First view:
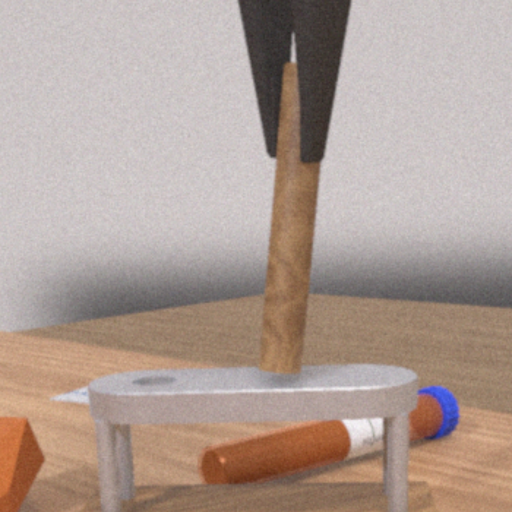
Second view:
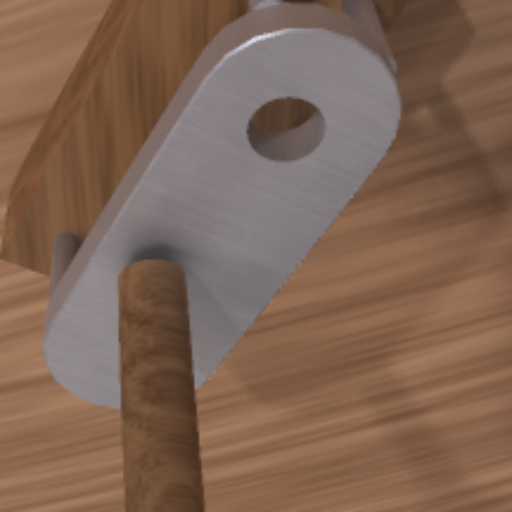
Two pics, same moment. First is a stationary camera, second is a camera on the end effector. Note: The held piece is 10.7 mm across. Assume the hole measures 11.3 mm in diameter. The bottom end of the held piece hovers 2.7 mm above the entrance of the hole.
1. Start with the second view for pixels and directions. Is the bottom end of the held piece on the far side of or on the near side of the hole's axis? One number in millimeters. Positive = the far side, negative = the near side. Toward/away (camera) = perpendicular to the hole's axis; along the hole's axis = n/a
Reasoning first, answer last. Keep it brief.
The second view: tip at (152, 281), hole at (286, 130)
The first view: tip at (279, 370), hole at (154, 380)
Let g be the gap along the axis, d the offset away from the second view's camera, and s the offset to the right in the second view
s ≈ -21.9 mm
In the second view it looks 19.1 mm out along the axis: 0.58 g + 0.81 d + 0.1 s = 19.1
In the first view it looks 0.6 mm out along the axis: 0.98 g + 0.08 d + 0.18 s = 0.6
Solving: g = 2.6 mm, d = 24.4 mm
So: +24.4

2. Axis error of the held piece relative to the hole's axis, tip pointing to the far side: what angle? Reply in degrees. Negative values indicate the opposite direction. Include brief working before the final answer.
Tip at (152, 281)
30 mm back along its center line: (161, 449)
If it were straight, that would be at (155, 431)
The difference has a component of 19.7 px to the far side
At about 4.54 px/mm, that's 19.7 / 4.54 = 4.3 mm
Its tail end leans asin(4.3 / 30) = 8° that way, so its tip points to the near side
So: -8
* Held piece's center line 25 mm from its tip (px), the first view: (288, 268)
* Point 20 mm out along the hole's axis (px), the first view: (149, 302)
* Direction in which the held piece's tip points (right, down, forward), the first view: [-0.08, 0.98, 0.17]
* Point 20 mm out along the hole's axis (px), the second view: (303, 219)
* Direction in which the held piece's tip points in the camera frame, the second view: [-0.12, -0.74, 0.66]
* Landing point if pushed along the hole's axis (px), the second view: (151, 269)
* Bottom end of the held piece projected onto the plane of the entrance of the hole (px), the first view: (280, 381)
